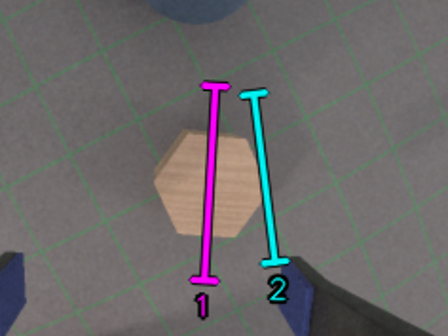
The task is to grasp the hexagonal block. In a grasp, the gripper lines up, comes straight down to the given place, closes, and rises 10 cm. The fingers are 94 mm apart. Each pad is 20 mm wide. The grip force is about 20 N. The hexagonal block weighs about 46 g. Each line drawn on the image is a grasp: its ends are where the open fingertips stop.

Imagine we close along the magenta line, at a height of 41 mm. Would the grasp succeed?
No.
